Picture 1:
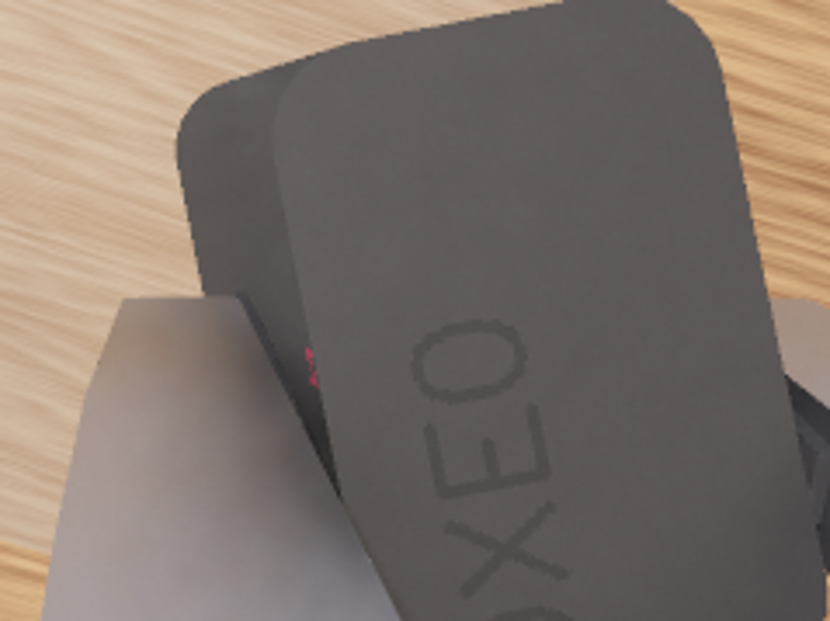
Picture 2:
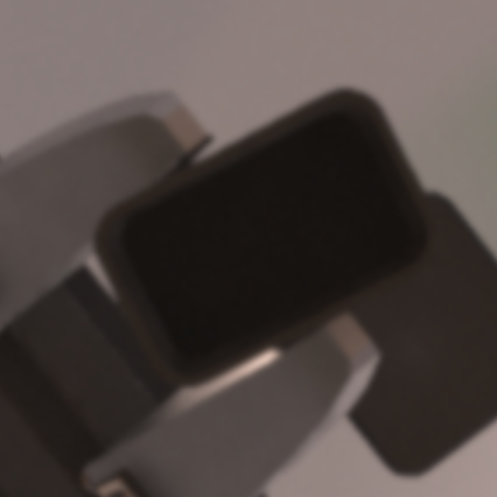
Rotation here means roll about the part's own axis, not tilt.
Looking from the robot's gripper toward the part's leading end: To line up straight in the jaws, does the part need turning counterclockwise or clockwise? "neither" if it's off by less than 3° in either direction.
clockwise
